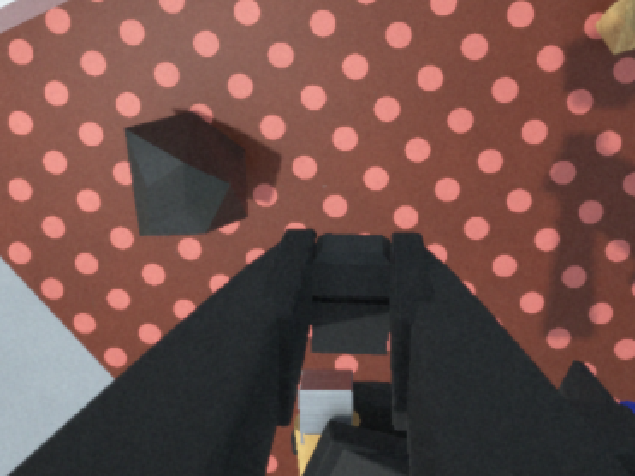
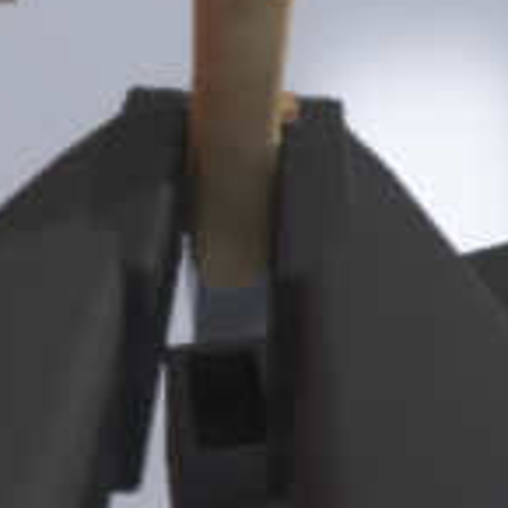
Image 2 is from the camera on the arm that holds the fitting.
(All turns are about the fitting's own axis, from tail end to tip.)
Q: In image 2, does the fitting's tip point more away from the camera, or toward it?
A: away
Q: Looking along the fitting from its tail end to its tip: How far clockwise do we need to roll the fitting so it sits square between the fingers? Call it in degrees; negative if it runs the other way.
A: 11
